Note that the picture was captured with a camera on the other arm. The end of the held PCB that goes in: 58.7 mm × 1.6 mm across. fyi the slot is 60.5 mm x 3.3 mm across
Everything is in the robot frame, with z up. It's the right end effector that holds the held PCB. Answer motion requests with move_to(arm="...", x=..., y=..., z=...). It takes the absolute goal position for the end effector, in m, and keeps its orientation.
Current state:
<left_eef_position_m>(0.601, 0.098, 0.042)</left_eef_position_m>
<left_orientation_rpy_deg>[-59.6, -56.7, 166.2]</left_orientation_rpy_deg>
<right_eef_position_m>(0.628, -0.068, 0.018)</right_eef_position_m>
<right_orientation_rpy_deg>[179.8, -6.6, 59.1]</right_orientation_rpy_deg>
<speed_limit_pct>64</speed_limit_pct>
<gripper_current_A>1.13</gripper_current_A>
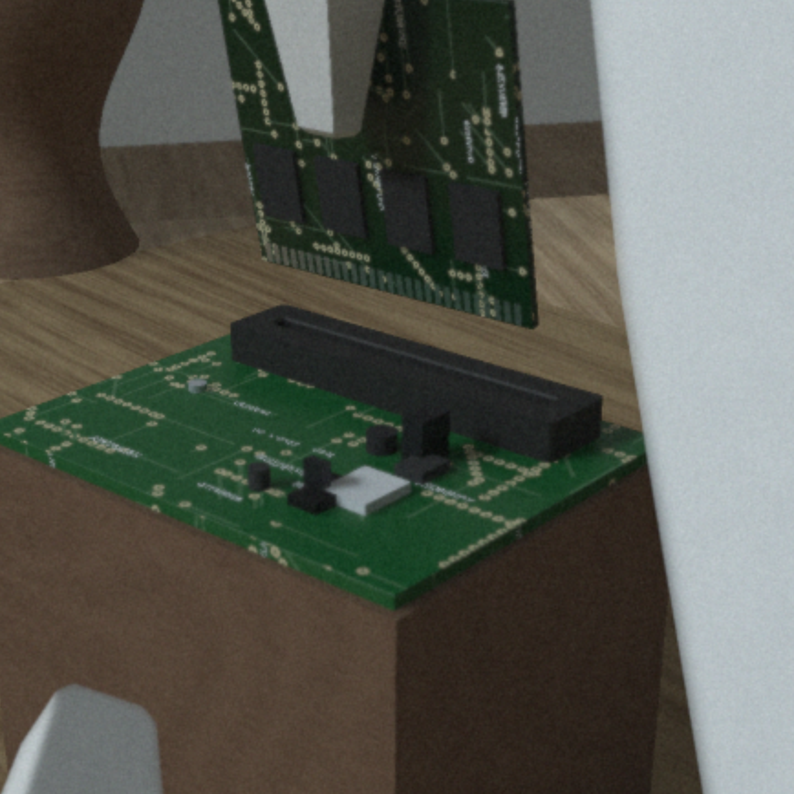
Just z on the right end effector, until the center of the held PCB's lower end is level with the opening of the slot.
move_to(arm="right", x=0.628, y=-0.068, z=0.005)
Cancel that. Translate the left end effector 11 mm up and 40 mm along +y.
move_to(arm="left", x=0.601, y=0.138, z=0.053)
